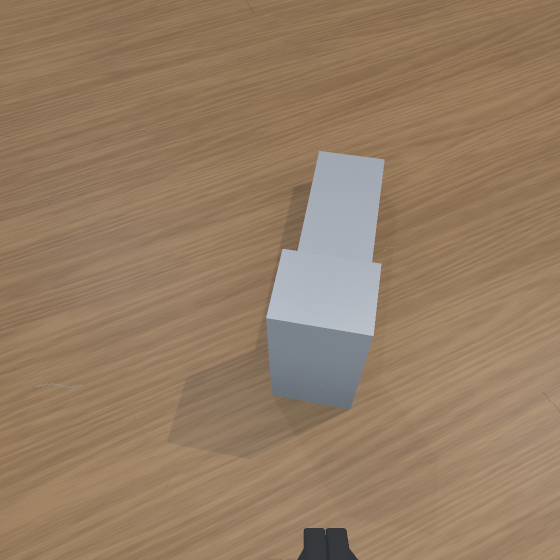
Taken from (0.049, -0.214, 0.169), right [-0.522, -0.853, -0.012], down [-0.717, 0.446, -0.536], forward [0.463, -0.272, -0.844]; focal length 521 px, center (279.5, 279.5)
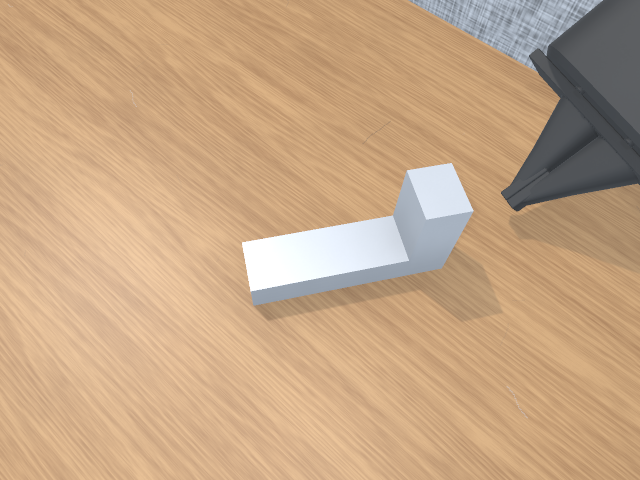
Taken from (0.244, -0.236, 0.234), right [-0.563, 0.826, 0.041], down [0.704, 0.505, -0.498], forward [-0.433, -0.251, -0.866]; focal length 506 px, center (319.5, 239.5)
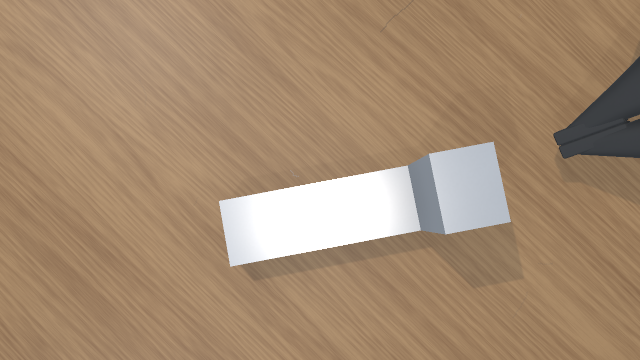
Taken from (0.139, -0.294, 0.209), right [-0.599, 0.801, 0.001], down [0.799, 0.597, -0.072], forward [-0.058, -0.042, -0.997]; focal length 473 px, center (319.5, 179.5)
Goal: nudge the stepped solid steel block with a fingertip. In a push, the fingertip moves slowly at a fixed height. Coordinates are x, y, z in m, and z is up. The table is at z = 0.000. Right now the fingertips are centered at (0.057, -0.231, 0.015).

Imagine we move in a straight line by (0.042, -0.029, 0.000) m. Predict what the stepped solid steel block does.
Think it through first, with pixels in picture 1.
The push goes from (324, 543) to (326, 364).
In picture 1, it goes mostly up.
The center of mass is at (330, 282).
The push's line passes through the center of mass.
Pushing up, through the center of mass, slides it with almost no turn.
Answer: It slides along with almost no turn.

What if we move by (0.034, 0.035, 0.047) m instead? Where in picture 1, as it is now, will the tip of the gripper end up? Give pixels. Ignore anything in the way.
(101, 458)

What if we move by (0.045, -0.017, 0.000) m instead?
(289, 376)
